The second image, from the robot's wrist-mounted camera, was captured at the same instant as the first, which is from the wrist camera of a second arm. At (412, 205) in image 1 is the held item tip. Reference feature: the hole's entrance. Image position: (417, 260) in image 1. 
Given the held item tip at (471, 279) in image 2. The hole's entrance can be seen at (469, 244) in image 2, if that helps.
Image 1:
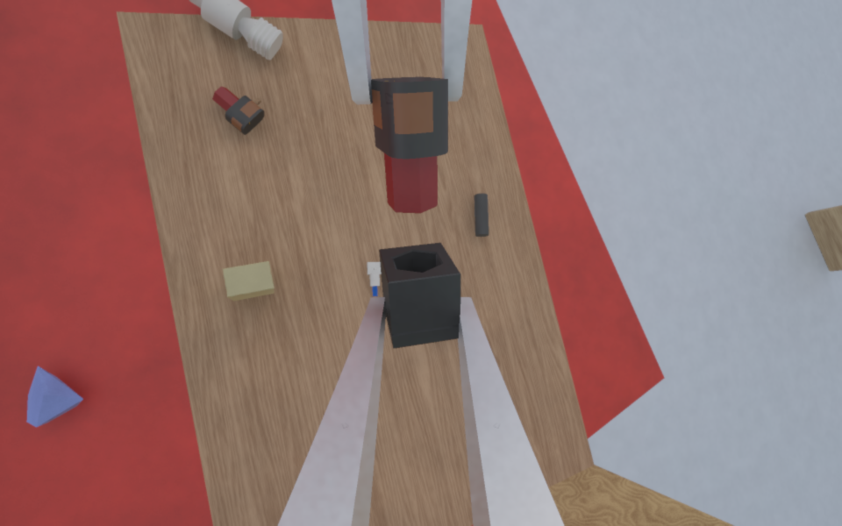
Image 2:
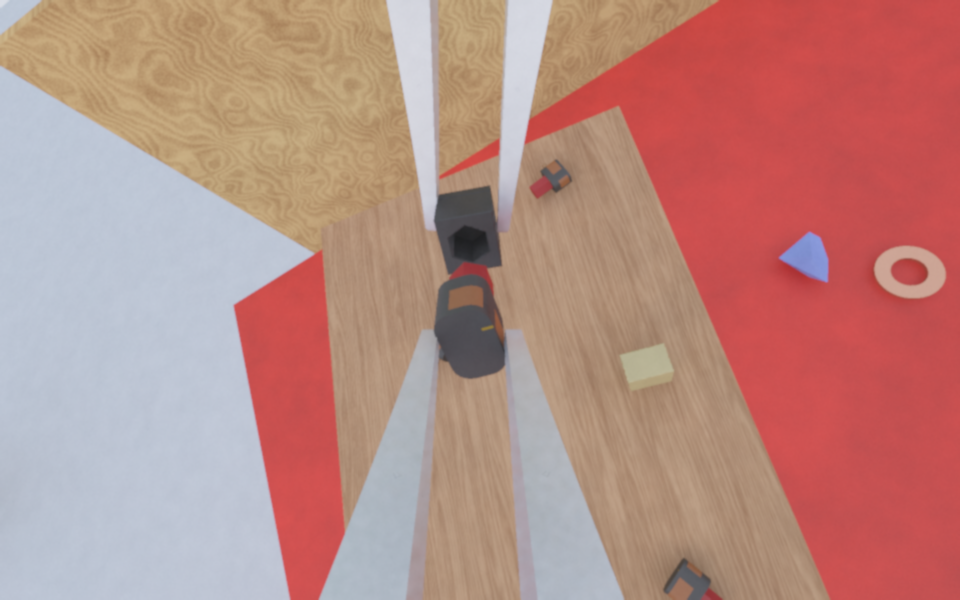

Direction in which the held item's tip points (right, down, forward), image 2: [-0.01, -0.58, 0.81]
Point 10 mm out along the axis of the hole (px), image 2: (469, 256)
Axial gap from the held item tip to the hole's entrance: 18.9 mm
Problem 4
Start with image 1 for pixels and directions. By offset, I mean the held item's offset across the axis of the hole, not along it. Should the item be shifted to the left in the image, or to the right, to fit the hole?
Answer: It should be shifted to the right.
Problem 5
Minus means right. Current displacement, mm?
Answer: 0.9 mm
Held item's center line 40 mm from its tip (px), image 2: (470, 345)
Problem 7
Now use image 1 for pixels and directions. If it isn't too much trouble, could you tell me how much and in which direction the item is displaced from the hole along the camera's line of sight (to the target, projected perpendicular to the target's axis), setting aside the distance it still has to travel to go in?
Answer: 5.3 mm away from the camera
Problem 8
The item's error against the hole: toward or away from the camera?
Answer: Away
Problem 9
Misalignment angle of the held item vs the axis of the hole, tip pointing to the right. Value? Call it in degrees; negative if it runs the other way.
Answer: 0
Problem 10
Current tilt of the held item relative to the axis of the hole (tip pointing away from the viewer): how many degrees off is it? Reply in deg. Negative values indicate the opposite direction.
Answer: +1
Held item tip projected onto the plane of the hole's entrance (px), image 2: (471, 255)
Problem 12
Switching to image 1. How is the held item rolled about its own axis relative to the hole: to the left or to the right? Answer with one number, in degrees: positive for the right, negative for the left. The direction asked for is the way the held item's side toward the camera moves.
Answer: +8
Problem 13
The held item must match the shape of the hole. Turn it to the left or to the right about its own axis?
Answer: Left
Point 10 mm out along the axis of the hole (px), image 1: (416, 234)
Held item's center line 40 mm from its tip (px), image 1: (407, 81)
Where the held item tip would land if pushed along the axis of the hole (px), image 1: (414, 254)
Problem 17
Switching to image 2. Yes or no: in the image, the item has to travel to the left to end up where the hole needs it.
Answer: Yes
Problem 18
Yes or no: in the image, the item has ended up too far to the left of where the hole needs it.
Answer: No
